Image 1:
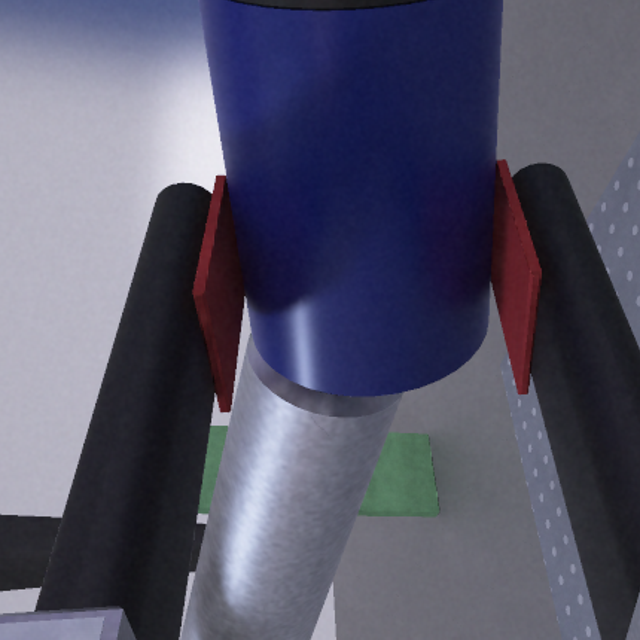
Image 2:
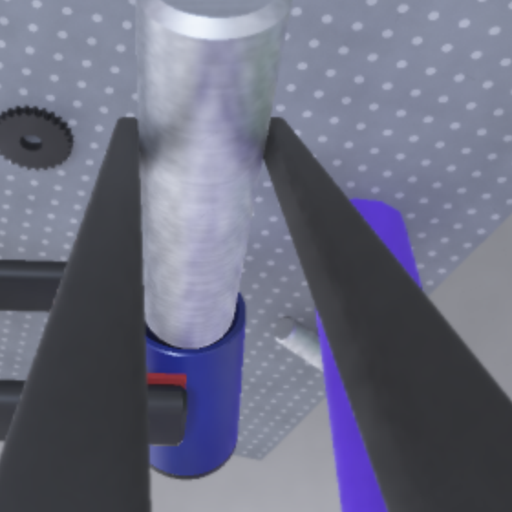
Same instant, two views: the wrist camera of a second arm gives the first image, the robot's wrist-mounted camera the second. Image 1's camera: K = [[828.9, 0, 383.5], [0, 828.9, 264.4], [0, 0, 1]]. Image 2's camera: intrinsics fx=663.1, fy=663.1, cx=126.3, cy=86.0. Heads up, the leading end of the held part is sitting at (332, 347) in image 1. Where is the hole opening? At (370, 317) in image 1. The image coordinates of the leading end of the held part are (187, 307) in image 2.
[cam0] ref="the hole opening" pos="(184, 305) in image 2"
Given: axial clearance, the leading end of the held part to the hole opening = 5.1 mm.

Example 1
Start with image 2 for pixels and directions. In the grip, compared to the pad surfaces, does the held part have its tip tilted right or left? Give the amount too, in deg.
right, 1.4°
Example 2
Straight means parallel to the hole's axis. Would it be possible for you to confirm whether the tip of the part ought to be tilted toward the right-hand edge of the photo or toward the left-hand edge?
It ought to be tilted toward the right-hand edge.
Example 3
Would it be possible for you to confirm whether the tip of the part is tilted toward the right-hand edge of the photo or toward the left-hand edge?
It is tilted toward the left-hand edge.
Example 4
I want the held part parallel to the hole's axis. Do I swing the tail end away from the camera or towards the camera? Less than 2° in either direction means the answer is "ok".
away
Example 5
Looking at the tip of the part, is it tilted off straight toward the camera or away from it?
Away
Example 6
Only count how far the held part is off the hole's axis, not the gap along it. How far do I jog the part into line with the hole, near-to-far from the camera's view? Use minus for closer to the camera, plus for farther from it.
+5.5 mm
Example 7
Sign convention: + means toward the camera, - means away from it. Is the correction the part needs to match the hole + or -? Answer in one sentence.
The correction is -.
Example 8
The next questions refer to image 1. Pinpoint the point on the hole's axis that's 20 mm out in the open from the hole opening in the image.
(376, 423)
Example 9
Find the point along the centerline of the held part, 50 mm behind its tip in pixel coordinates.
(266, 566)
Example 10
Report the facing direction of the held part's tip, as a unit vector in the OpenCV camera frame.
[0.26, -0.80, -0.53]
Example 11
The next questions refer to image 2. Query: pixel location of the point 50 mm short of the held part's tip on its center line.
(197, 185)
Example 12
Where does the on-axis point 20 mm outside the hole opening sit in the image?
(184, 245)
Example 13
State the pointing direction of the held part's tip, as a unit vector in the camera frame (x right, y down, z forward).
[0.02, 0.71, 0.70]
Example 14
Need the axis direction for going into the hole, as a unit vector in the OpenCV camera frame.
[0.03, 0.89, 0.46]
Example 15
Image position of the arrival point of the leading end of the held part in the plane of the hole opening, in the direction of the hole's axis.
(187, 321)
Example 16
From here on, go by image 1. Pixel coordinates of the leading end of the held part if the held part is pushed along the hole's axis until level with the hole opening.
(329, 318)
